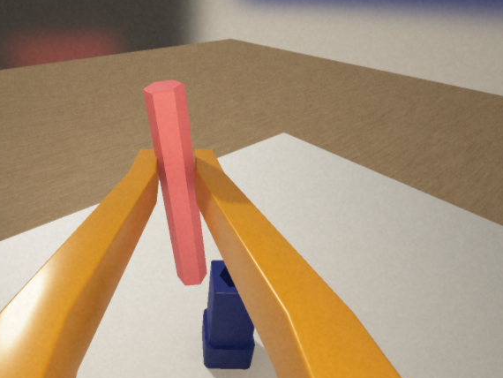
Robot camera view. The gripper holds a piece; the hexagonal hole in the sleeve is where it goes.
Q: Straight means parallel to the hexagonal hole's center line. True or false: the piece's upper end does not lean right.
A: true
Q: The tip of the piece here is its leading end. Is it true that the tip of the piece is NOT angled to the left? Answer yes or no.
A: yes
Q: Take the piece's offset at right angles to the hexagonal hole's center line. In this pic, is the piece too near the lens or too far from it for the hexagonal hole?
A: Too near
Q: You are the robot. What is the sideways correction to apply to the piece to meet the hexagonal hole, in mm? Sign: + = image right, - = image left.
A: +20.9 mm
